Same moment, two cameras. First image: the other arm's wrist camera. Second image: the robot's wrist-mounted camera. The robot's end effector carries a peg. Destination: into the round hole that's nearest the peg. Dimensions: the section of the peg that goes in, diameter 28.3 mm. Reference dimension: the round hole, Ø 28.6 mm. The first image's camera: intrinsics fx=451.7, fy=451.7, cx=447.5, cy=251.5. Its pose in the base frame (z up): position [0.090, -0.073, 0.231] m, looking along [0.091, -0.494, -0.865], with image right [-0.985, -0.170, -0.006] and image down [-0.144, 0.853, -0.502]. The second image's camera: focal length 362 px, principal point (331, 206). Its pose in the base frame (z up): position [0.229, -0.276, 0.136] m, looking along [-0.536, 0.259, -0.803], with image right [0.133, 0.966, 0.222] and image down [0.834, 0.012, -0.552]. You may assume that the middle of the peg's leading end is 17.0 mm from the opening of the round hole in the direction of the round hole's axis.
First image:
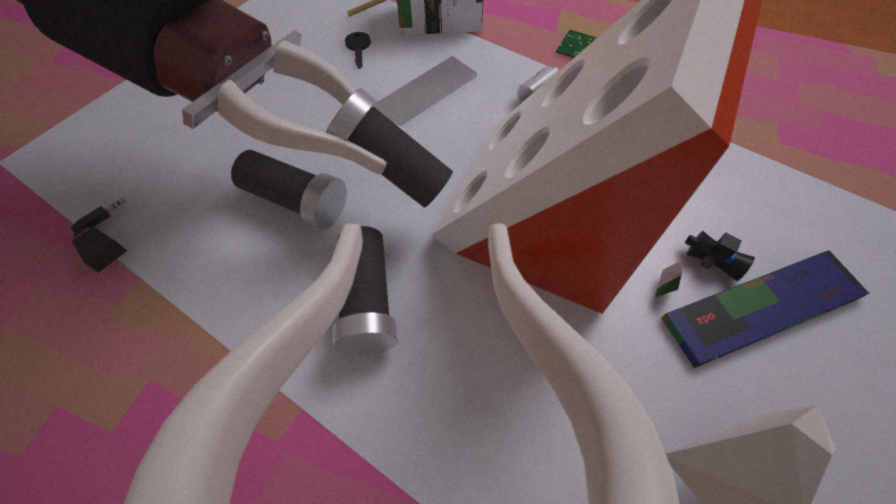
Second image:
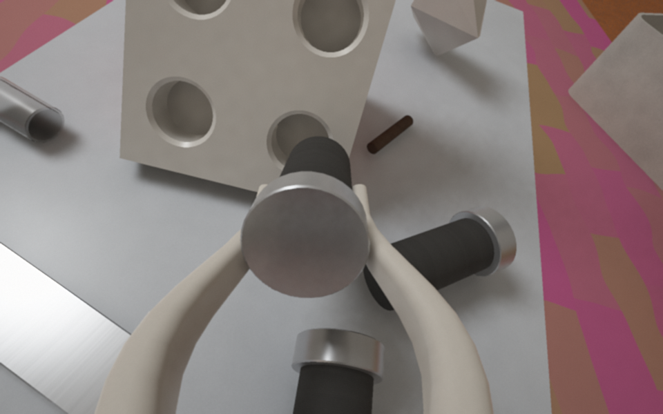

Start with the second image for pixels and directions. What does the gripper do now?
Shift the peg 10 mm left and 6 mm toward the top of the picture. Then push it straight in.
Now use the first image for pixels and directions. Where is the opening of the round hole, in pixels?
(470, 191)
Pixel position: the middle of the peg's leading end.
(438, 189)
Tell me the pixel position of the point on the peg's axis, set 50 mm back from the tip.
(370, 135)
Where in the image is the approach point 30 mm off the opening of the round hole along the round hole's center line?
(432, 160)
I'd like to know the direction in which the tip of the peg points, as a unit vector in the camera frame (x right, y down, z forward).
[0.78, 0.59, 0.23]
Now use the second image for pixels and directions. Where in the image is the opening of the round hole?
(300, 144)
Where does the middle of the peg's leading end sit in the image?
(318, 167)
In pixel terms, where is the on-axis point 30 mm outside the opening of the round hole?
(294, 161)
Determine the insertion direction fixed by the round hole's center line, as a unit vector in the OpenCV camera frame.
[0.00, -0.40, 0.92]
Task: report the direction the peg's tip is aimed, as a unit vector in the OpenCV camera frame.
[0.02, -0.41, 0.91]
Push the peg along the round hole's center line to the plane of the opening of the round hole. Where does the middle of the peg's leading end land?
(320, 157)
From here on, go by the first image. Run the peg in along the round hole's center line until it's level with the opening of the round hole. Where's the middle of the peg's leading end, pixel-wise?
(459, 206)
